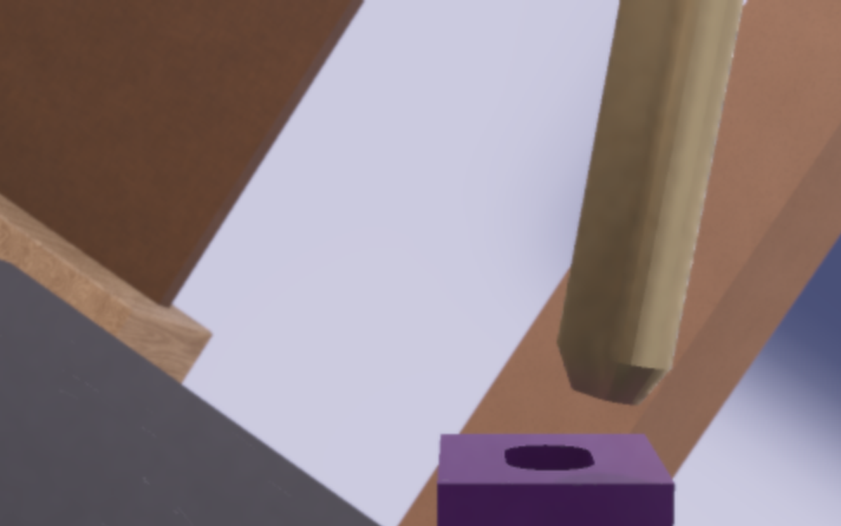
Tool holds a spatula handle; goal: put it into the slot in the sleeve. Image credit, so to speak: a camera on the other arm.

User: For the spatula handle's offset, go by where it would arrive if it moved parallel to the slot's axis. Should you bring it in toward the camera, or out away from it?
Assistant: Out away from it
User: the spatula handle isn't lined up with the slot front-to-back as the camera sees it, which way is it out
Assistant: forward, toward the camera
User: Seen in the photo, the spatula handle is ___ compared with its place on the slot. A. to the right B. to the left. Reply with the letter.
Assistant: A
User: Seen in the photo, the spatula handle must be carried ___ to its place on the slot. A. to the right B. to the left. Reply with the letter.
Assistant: B
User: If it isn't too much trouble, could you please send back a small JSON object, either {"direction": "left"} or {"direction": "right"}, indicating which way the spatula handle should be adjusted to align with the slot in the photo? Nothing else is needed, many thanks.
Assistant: {"direction": "left"}
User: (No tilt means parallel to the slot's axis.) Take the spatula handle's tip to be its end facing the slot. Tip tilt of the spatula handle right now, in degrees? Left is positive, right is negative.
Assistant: +9.8°
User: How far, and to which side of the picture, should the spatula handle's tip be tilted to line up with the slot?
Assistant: 9.8° to the right
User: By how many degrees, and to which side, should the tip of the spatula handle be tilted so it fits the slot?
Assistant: 9.8° to the right
